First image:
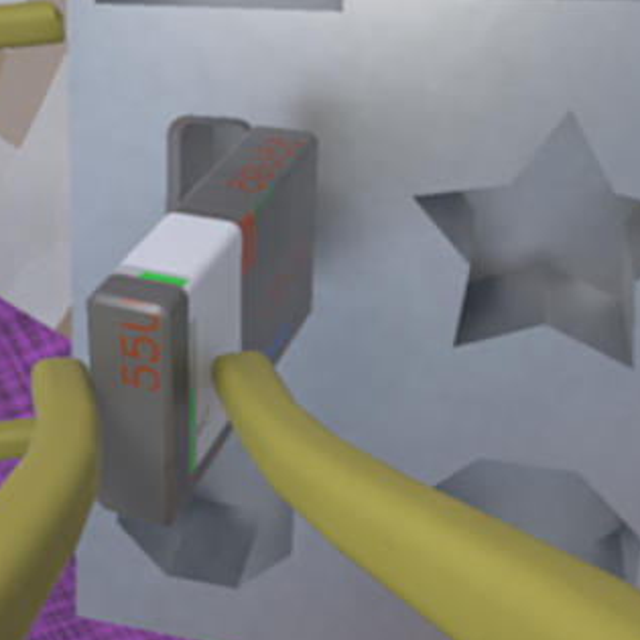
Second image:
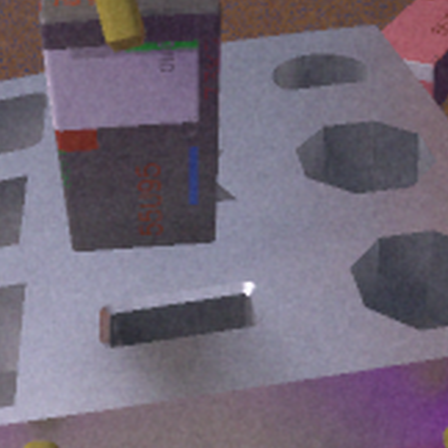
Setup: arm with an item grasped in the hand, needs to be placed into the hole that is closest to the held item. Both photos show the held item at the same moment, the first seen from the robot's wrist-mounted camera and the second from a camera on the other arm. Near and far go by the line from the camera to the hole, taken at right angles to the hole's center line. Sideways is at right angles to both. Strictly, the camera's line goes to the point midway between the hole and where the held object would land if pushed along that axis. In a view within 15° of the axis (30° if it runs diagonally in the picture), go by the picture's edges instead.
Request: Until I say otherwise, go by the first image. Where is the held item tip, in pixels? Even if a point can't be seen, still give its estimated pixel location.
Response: (282, 221)
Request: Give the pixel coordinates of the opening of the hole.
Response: (209, 219)
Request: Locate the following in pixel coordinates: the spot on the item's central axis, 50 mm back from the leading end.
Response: (166, 368)
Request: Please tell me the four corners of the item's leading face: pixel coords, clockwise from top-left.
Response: (255, 127), (315, 135), (308, 311), (252, 300)
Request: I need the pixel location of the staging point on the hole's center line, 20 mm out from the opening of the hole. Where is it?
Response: (184, 257)
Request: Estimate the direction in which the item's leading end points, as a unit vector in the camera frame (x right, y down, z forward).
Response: [0.49, -0.41, 0.77]
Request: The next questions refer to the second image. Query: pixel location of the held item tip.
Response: (143, 232)
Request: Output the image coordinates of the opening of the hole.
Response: (180, 313)
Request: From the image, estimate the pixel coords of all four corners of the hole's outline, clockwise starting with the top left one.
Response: (106, 308), (249, 286), (257, 320), (107, 343)
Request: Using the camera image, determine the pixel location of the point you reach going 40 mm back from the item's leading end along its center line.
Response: (134, 95)
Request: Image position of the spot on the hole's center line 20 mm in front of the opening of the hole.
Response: (168, 246)
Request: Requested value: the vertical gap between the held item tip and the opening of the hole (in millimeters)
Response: 14.0 mm
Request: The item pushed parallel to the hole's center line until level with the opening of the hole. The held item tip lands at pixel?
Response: (152, 277)
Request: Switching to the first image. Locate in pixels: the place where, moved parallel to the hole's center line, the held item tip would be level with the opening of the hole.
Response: (295, 196)
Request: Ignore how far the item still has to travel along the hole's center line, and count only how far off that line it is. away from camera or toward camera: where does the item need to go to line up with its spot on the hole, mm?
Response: away from camera, 12.1 mm
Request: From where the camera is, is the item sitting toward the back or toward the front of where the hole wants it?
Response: front
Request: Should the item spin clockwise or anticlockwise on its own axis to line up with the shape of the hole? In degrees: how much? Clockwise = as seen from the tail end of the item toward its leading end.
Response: anticlockwise, 1°
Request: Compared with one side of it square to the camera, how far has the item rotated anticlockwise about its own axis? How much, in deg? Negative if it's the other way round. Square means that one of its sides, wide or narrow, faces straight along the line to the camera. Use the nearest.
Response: 32
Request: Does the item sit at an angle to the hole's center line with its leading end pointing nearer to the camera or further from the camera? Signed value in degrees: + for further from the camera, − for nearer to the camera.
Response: -10
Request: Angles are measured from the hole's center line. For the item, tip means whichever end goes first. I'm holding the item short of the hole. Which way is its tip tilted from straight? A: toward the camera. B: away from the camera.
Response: A
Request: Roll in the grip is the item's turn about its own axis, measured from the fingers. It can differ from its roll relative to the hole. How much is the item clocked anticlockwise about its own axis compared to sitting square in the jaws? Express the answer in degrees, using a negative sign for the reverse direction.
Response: 3
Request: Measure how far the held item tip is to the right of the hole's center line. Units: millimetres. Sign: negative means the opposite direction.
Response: 11.0
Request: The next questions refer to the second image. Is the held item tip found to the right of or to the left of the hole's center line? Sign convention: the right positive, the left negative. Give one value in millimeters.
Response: -5.0
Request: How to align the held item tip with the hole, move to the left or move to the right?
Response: right
